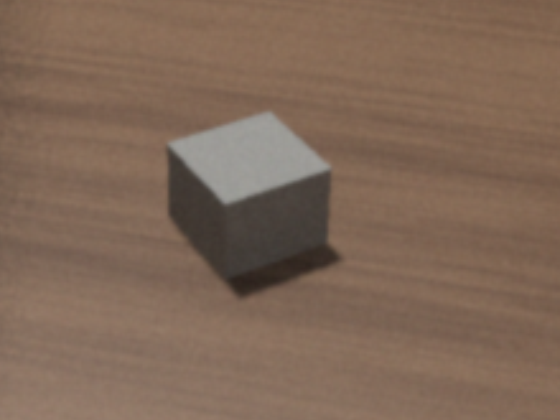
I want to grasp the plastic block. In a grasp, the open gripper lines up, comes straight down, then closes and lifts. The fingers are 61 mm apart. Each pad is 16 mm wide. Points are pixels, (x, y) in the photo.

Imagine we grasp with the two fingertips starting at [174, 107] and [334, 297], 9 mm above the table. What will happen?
It's held firmly, and lifts cleanly.
